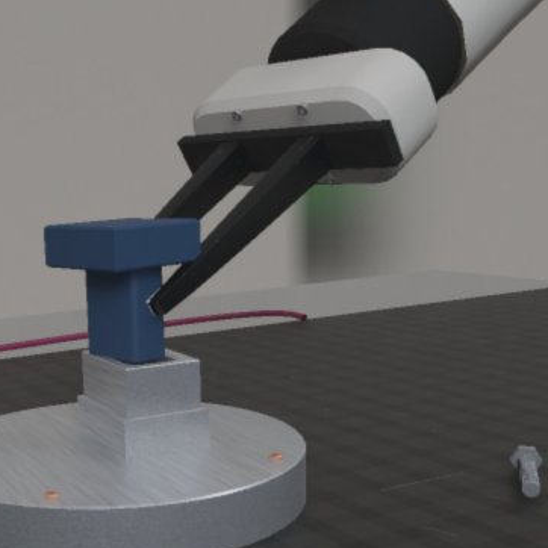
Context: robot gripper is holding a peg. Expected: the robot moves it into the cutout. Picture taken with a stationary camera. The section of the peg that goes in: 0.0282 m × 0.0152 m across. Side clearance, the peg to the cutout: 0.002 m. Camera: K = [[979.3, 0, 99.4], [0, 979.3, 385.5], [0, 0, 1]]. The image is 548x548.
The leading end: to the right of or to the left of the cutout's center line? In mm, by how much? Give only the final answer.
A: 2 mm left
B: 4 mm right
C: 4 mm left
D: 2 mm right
C
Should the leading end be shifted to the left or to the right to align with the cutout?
Right
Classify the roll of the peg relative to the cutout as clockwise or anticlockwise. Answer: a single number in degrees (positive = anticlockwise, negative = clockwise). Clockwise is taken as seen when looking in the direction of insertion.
17
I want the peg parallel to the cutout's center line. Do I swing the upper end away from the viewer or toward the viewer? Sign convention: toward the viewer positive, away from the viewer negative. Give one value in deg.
0
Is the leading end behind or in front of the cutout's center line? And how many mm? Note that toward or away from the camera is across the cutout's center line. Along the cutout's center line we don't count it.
Unclear from this view: somewhere between 5 mm in front and 8 mm behind. I'd look again from closer, or from another side.
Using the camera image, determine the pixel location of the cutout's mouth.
(138, 355)
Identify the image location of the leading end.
(126, 354)
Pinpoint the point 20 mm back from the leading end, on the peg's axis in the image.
(124, 300)
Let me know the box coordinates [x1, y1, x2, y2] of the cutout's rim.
[101, 346, 177, 364]
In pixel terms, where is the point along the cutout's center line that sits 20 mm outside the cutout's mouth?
(136, 300)
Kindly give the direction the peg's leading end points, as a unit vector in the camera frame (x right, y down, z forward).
[0.05, 0.98, 0.22]
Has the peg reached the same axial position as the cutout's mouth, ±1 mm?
Yes
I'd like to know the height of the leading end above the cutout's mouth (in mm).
0
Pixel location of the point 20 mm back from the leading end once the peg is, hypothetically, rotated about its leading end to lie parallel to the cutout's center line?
(124, 300)
